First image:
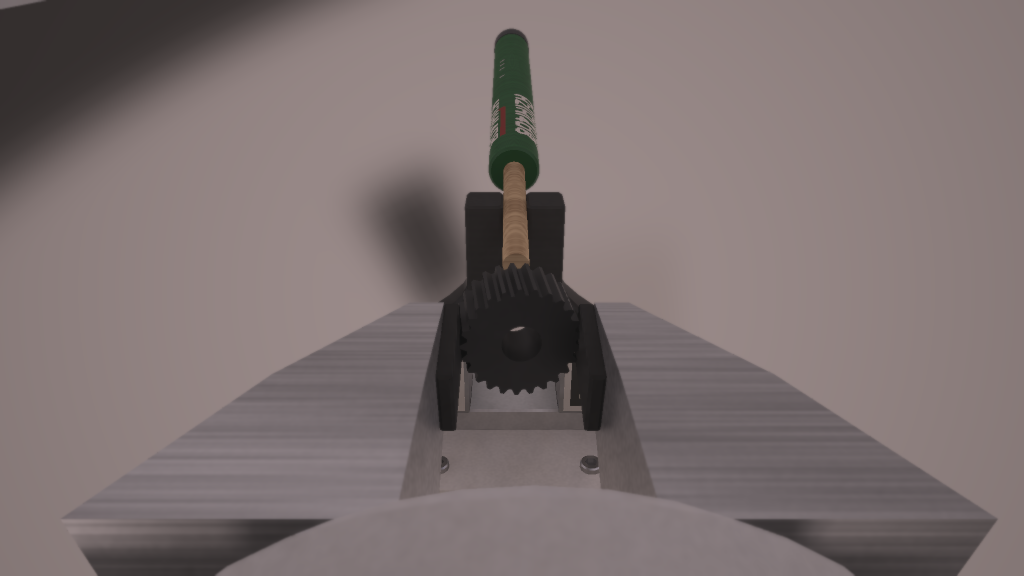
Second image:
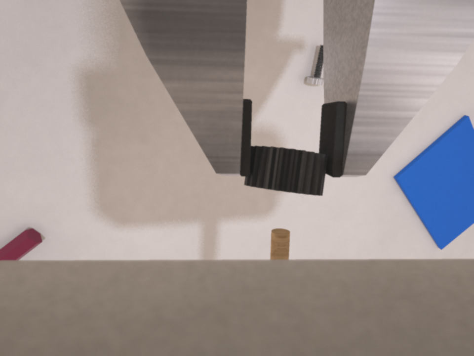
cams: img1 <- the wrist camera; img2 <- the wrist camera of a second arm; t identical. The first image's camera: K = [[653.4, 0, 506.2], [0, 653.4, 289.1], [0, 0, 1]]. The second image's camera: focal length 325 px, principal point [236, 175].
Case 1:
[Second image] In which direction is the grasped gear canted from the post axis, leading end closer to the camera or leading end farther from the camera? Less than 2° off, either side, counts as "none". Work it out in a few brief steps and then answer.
If it were straight, the grasped gear would be seen about 78° from end-on
It's seen about 88° from end-on
Its tail end leans 88 - 78 = 10° farther from the camera, so its leading end points closer to the camera
Answer: closer

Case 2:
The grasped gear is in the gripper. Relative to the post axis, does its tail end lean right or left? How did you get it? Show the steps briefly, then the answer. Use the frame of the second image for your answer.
Leading end at [282, 190]
10 mm back along its center line: [287, 151]
If it were straight, that would be at [284, 150]
The difference has a component of 3.5 px right
At about 4.01 px/mm, that's 3.5 / 4.01 = 0.9 mm
Its tail end leans asin(0.9 / 10) = 5° that way, so its leading end points left
Answer: right

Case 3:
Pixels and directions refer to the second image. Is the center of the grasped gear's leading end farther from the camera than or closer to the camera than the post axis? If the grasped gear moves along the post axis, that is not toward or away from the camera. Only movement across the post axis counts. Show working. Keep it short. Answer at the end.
The second image: leading end at [282, 190], post at [280, 231]
The first image: leading end at [514, 314], post at [516, 264]
Let g be the gap along the axis, d the offset away from the second image's camera, and s the offset to the right in the second image
s ≈ 0.0 mm
In the second image it looks 10.4 mm out along the axis: 0.95 g + 0.32 d = 10.4
In the first image it looks 8.6 mm out along the axis: 0.55 g - 0.81 d + 0.19 s = 8.6
Solving: g = 11.8 mm, d = -2.6 mm
Answer: closer

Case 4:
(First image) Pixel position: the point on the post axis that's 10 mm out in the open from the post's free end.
[516, 296]

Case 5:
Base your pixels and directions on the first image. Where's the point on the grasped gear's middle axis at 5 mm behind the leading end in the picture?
[517, 329]

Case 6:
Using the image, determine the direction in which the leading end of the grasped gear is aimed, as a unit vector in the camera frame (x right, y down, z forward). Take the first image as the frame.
[-0.12, -0.45, 0.88]

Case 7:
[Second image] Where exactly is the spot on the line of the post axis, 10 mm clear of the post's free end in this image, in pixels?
[282, 194]

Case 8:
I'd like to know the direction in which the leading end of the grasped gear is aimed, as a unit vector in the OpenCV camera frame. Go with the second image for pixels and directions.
[-0.13, 0.99, 0.01]

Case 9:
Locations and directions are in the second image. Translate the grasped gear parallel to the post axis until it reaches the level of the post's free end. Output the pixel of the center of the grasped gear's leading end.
[280, 234]

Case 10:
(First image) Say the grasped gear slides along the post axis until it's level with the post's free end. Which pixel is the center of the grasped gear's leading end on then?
[513, 276]
